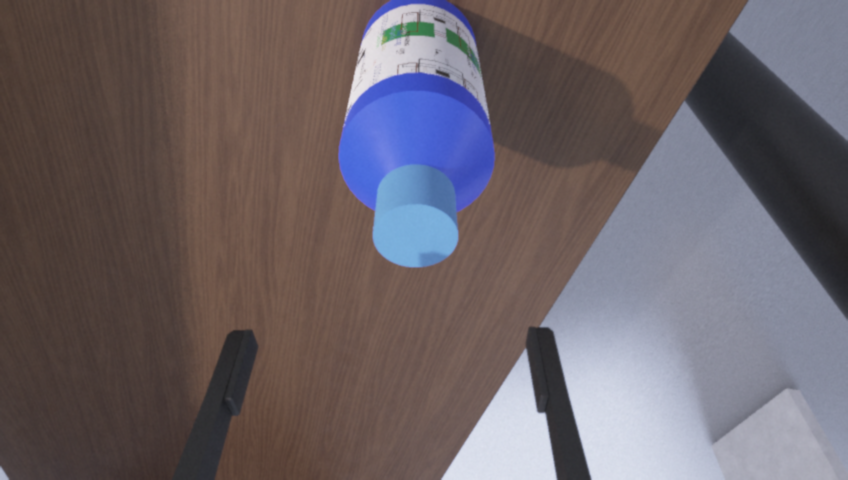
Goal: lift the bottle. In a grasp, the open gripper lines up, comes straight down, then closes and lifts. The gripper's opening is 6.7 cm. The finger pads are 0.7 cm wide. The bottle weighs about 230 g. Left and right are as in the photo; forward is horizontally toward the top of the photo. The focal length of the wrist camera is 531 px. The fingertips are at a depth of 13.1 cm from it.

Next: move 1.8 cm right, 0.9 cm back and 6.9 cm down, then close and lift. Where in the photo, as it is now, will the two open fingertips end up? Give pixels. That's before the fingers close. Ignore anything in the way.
(357, 194) and (547, 191)

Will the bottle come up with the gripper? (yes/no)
yes

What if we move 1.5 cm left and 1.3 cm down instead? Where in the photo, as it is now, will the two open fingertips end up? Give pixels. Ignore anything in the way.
(212, 296) and (464, 293)

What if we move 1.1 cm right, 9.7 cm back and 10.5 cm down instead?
(364, 286) and (494, 285)

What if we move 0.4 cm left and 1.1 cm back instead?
(249, 362) and (504, 360)

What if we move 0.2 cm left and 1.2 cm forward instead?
(238, 306) and (526, 303)

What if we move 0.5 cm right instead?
(274, 337) and (545, 334)

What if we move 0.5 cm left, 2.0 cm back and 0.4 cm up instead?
(251, 394) and (500, 392)

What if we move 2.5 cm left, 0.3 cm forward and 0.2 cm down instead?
(153, 321) and (424, 319)

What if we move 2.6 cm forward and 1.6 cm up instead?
(208, 321) and (556, 317)
